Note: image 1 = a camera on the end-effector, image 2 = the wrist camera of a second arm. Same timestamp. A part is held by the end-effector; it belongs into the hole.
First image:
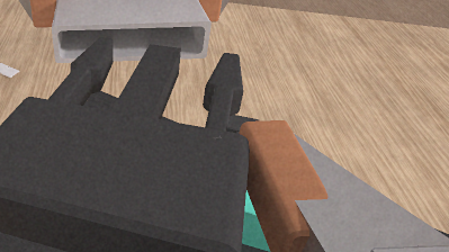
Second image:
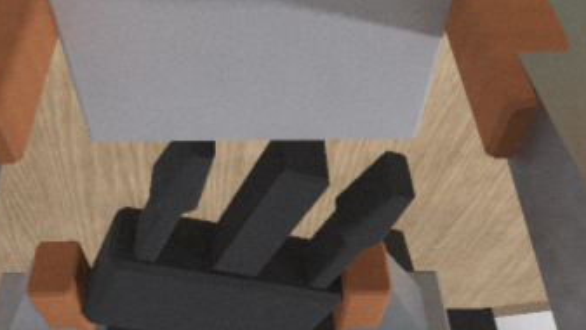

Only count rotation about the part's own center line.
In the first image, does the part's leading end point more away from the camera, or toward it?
Away

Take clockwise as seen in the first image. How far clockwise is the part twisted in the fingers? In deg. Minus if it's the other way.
0
